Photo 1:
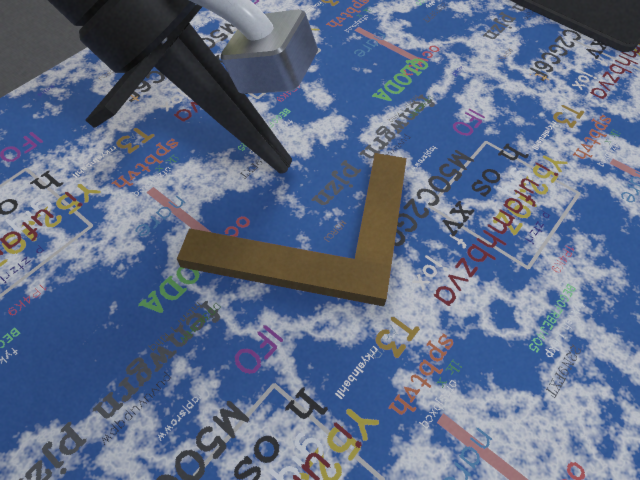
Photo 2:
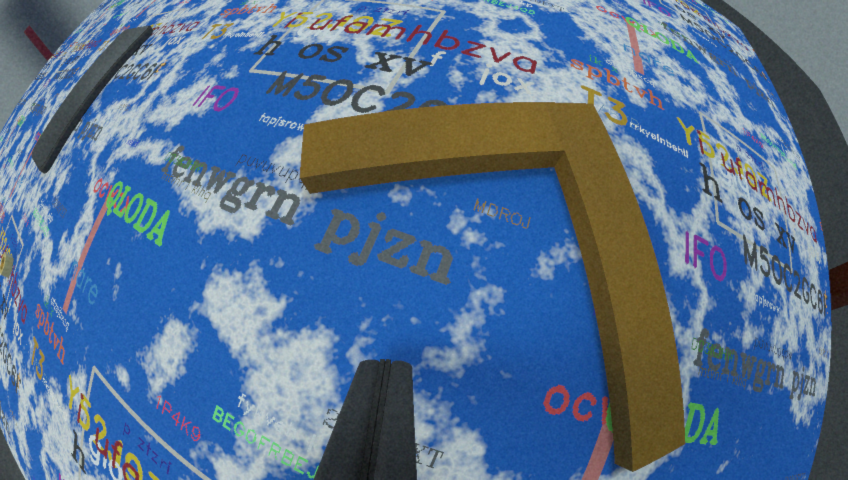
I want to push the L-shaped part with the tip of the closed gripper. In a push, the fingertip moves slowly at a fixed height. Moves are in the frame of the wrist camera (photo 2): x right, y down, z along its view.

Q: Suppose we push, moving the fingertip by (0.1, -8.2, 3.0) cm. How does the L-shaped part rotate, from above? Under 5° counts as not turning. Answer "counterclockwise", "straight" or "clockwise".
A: clockwise
